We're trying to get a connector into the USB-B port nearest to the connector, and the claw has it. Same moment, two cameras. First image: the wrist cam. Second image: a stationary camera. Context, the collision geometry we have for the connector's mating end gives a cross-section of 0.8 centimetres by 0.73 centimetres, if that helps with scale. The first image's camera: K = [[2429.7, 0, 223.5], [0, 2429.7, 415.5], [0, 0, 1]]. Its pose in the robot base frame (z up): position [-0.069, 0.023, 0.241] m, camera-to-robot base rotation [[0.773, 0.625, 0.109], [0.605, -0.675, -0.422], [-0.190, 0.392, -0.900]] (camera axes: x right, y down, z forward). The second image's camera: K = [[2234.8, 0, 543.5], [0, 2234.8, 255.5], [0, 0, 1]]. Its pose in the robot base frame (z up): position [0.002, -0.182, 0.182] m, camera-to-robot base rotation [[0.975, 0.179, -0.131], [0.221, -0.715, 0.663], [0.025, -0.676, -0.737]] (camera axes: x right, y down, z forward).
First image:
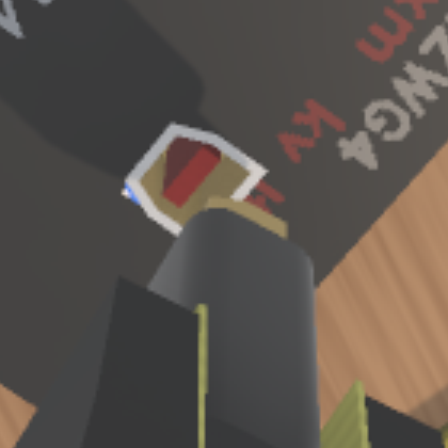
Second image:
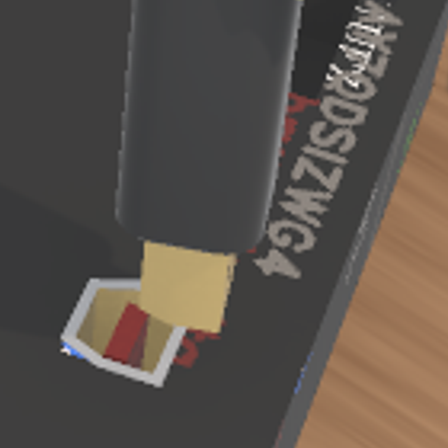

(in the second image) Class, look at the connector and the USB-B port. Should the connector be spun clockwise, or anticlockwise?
clockwise
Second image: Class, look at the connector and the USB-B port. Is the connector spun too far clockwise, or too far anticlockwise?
anticlockwise
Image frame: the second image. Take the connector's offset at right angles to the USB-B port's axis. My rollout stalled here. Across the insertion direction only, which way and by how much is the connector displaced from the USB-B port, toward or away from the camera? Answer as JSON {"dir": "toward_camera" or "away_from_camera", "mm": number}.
{"dir": "toward_camera", "mm": 1}
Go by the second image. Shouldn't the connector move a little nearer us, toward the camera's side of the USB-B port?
No
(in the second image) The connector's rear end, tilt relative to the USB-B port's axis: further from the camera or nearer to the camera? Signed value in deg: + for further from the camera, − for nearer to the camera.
6
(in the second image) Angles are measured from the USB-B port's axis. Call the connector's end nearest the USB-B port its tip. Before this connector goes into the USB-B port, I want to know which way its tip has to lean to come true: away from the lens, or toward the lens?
Away from the lens
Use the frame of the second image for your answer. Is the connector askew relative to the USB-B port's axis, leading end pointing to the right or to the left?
right
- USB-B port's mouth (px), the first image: (190, 181)
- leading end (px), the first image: (230, 238)
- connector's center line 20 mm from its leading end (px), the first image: (226, 322)
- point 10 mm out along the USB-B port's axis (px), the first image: (186, 228)
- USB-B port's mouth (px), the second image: (127, 325)
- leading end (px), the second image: (185, 295)
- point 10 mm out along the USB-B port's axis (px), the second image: (137, 257)
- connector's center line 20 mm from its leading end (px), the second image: (204, 129)
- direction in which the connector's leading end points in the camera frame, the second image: [-0.19, 0.70, 0.69]
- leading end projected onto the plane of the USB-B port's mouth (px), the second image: (178, 339)
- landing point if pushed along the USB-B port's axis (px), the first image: (232, 207)
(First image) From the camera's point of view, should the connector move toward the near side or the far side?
Toward the near side.
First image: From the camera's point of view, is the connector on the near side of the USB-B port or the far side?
The far side.
